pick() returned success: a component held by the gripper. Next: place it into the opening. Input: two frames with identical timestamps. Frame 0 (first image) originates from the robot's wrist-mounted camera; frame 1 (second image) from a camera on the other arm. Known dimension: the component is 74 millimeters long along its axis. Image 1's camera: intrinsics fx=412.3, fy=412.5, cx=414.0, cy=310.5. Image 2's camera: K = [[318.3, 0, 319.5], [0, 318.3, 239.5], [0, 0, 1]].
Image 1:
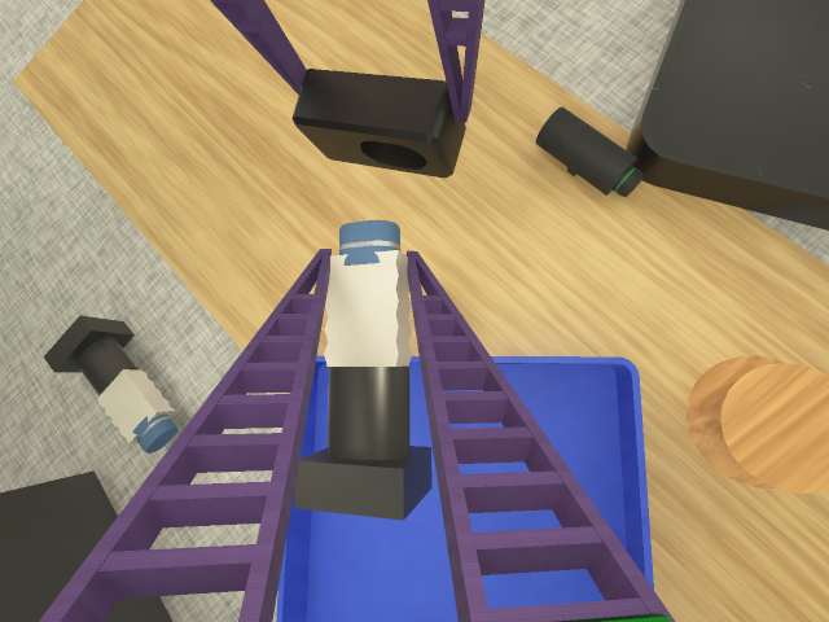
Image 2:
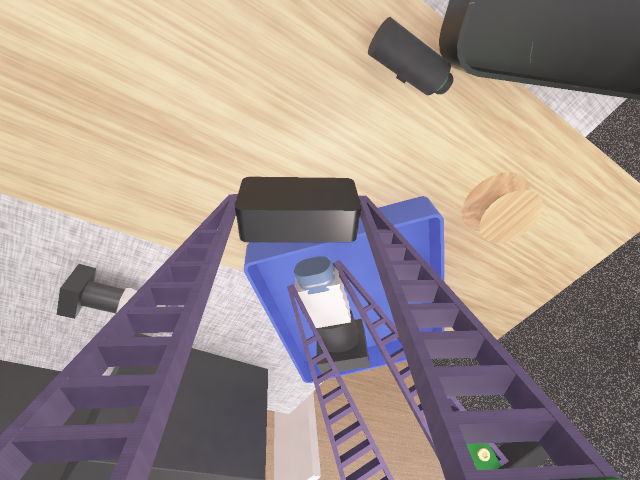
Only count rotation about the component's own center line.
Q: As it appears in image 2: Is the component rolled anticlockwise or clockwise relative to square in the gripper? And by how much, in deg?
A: 23° clockwise
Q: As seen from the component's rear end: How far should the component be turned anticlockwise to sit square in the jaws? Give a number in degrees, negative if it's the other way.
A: -23
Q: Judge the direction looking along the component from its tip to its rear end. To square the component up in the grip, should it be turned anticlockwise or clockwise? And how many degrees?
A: 23° anticlockwise
